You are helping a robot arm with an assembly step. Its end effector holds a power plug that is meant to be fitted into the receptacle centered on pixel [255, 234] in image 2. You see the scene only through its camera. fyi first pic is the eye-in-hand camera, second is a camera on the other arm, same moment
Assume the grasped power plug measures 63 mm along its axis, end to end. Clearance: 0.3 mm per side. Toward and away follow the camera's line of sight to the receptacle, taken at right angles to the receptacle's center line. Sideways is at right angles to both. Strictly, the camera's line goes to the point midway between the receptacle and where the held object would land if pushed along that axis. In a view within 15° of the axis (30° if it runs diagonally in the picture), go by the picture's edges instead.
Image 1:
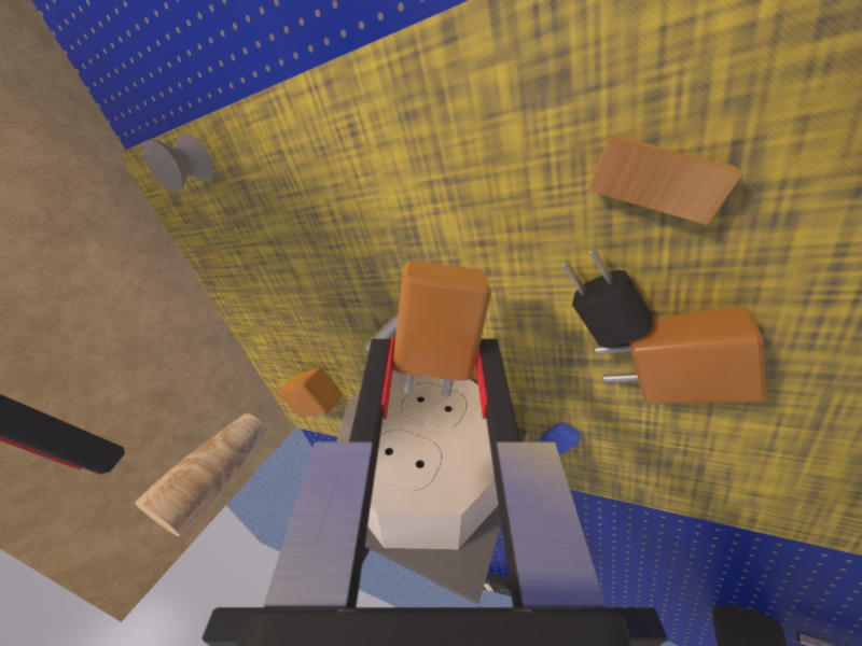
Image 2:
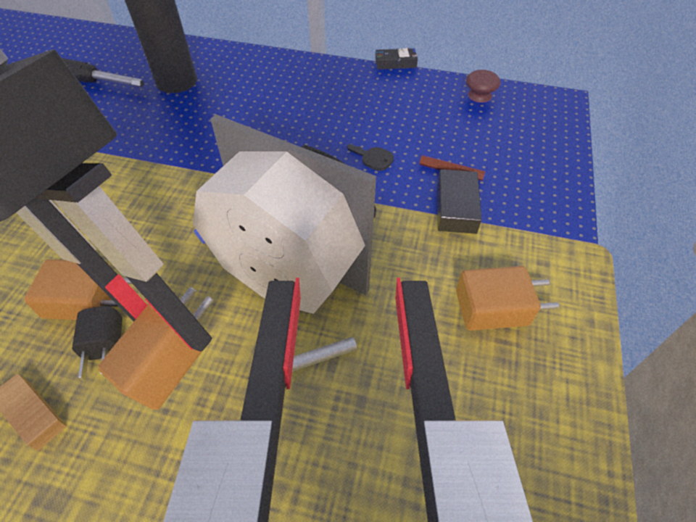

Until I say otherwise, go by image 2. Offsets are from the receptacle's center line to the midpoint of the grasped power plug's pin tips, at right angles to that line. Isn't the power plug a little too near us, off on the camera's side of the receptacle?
No
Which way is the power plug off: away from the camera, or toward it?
away
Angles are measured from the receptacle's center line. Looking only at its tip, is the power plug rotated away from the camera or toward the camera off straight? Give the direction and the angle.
Toward the camera, 12.9°
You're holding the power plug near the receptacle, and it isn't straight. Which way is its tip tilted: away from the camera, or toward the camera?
toward
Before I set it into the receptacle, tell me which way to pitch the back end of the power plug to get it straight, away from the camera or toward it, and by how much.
Toward the camera by 12.9°
